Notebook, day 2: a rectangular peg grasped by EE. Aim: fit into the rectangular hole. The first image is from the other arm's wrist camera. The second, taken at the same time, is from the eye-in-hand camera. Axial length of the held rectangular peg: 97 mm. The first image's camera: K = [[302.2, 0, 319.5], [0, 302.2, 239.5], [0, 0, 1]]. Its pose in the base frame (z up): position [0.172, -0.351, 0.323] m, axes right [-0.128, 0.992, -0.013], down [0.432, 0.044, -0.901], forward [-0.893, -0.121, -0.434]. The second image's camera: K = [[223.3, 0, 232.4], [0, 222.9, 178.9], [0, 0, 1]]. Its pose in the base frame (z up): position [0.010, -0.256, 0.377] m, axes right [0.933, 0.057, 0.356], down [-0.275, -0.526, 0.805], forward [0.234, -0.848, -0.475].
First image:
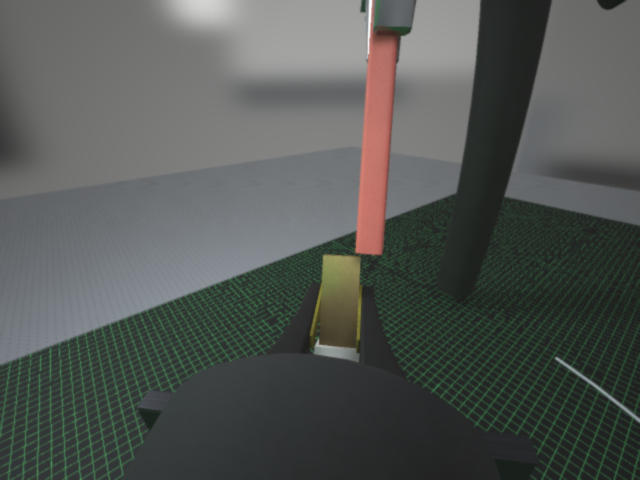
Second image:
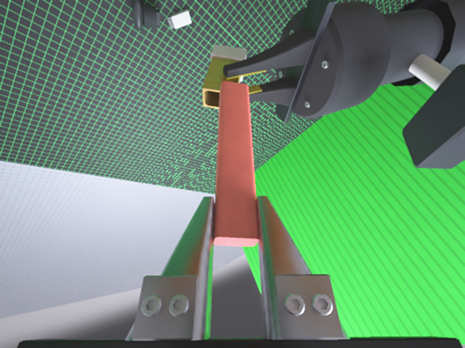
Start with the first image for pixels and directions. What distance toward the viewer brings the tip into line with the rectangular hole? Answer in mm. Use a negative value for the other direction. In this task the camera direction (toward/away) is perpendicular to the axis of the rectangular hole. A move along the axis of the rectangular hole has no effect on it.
-10.0
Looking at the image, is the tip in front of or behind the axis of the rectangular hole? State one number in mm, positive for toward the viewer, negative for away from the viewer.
10.0
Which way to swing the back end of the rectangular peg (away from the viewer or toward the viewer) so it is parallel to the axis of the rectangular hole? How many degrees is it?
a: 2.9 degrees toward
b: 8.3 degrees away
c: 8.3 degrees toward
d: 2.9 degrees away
b
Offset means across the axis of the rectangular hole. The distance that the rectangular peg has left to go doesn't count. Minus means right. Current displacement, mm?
-11.3 mm
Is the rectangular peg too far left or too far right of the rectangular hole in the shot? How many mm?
Right, 11.3 mm
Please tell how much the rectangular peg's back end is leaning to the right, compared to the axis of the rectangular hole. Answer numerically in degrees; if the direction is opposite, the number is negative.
1.1
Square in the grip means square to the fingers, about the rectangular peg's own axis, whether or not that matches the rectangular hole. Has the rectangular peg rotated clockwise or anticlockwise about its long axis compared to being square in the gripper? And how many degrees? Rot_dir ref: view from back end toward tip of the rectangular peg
11.0 degrees clockwise
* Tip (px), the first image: (369, 251)
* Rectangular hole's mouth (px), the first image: (343, 255)
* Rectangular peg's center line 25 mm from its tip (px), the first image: (374, 190)
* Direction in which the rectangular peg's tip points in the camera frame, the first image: [-0.05, 0.99, 0.09]
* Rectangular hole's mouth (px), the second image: (218, 100)
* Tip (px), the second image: (233, 89)
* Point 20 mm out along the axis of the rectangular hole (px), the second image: (213, 120)
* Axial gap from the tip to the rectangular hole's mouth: 2.2 mm
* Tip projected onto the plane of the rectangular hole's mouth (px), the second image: (234, 87)
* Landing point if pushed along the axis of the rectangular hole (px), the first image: (369, 256)
